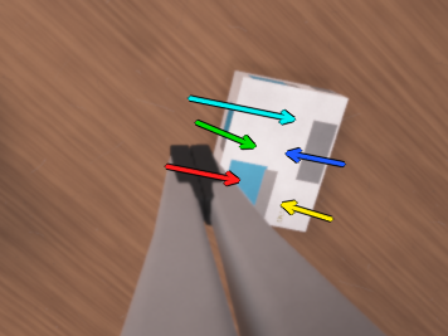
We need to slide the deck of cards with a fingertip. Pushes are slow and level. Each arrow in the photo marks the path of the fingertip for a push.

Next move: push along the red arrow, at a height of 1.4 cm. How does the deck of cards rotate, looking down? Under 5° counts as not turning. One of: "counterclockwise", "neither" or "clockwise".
counterclockwise
